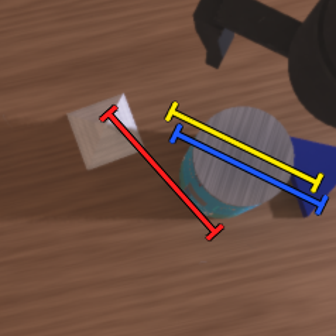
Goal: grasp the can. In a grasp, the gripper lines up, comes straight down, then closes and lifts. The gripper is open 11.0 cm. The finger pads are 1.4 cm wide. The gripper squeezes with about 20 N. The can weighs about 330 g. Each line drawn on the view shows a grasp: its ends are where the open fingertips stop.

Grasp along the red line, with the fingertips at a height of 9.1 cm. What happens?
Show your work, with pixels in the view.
Open fingertips: (108, 113) and (214, 232)
Way in: clear.
Between the pads: nothing. They close 0.3 cm to the side of it.
Answer: The fingers miss it, and close on air.
